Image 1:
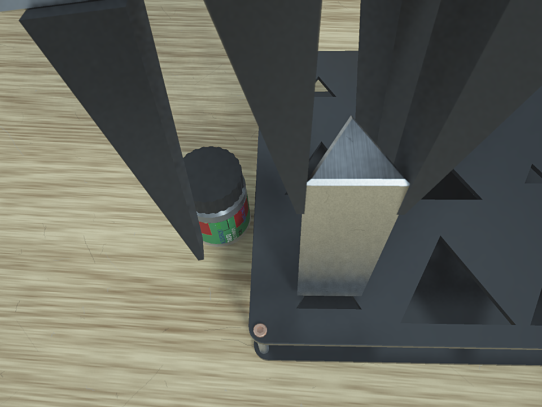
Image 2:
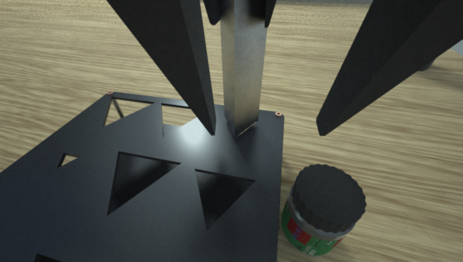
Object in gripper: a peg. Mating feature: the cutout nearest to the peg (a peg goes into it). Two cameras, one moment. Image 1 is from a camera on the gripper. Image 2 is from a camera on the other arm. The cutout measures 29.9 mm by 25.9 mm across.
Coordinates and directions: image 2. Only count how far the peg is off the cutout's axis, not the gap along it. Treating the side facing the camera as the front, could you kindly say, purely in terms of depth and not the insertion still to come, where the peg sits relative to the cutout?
In front of it
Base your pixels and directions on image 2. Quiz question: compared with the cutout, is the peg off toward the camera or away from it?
Toward it
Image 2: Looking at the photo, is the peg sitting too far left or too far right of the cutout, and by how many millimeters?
Too far left, 0.9 mm
